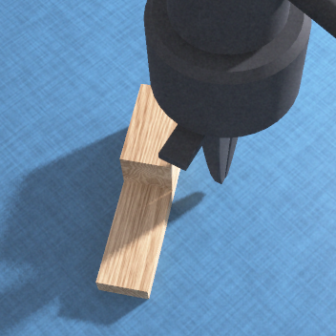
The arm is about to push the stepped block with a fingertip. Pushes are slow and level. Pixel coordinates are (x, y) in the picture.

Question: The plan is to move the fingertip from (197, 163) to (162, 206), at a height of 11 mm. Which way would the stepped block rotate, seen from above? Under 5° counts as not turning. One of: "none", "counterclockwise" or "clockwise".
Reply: clockwise
